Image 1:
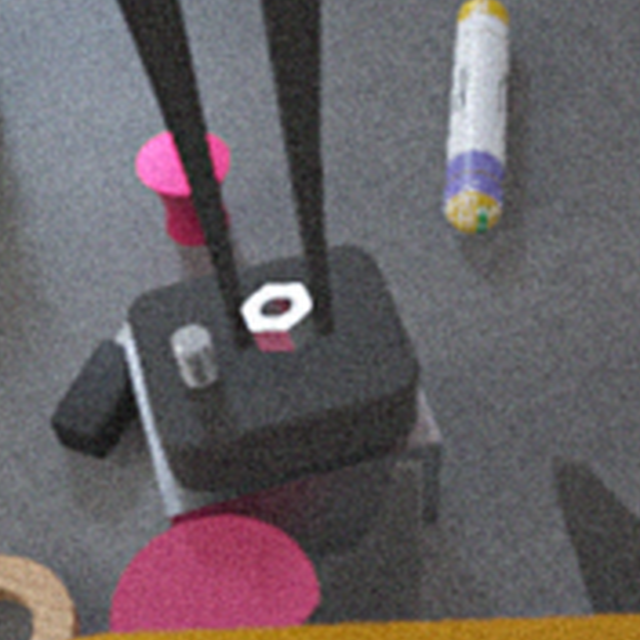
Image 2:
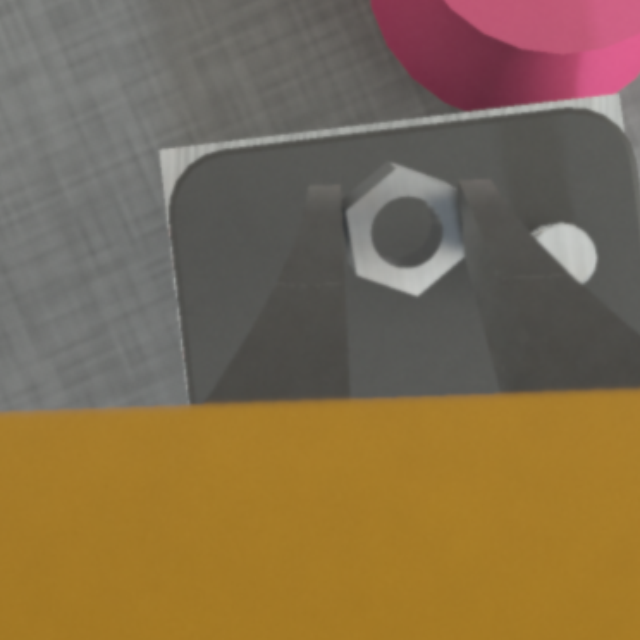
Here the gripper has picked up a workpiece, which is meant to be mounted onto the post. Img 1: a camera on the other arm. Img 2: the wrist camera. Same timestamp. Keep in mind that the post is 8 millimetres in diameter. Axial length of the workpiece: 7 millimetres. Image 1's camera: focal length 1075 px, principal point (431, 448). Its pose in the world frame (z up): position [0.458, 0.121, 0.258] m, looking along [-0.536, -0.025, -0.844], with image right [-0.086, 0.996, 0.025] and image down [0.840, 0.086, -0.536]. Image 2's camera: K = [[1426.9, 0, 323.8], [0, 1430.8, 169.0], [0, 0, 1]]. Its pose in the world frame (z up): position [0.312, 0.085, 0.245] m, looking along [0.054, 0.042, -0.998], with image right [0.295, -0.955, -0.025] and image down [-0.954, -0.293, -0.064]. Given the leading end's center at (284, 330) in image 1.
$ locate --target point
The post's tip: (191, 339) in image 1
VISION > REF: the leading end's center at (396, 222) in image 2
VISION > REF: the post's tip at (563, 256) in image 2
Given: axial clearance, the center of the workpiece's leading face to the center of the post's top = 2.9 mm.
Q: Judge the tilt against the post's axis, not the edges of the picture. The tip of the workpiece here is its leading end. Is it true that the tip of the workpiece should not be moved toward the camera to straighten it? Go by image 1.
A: Yes
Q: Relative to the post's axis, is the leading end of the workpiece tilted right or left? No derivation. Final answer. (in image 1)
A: Right
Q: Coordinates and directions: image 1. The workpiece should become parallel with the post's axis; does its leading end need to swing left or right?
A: Left
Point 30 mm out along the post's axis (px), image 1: (165, 241)
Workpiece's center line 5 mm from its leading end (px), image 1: (278, 313)
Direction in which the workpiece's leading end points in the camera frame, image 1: [0.16, 0.65, 0.74]
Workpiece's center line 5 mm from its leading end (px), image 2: (404, 229)
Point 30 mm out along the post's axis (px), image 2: (607, 255)
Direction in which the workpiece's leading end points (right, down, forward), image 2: [-0.12, -0.13, 0.98]
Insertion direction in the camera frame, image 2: [0.02, 0.06, 1.00]
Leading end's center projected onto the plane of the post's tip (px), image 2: (396, 223)
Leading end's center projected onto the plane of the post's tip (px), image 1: (285, 339)
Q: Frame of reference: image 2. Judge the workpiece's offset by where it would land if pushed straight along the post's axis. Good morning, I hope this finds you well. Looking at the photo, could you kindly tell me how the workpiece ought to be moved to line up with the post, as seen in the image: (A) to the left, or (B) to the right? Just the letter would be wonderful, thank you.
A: B
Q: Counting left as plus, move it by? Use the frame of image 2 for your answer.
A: -19.8 mm
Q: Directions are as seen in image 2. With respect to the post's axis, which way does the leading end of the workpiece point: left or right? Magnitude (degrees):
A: Left, 8°
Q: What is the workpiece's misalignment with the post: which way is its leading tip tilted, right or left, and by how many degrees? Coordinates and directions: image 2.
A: Left, 8 degrees
